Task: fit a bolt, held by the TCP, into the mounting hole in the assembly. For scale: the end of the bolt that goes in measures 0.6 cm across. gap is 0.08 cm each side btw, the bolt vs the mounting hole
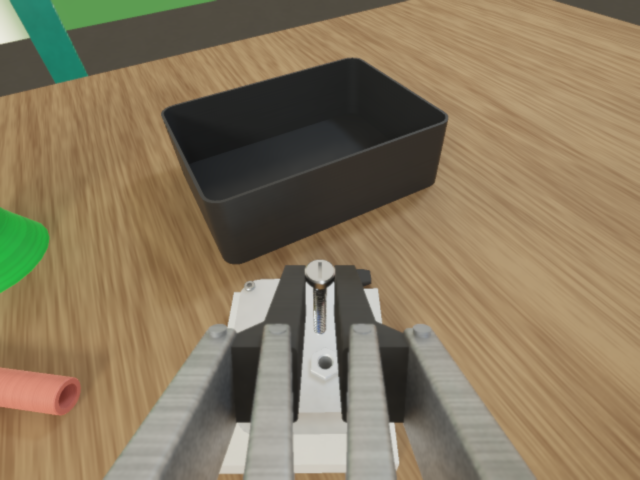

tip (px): (320,329)
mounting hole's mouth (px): (325,361)
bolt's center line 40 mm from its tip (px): (320,275)
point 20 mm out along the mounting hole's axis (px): (323,343)
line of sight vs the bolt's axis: 30°
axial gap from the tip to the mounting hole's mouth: 32.8 mm
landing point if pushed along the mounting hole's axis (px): (323,362)
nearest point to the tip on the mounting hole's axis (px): (322,329)
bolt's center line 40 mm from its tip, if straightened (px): (314,275)
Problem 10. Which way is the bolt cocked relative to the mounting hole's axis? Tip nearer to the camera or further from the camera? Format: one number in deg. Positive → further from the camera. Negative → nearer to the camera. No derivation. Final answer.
0
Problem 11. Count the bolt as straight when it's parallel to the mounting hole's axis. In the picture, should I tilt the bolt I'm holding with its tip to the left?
No
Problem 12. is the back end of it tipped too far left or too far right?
right
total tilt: 3°
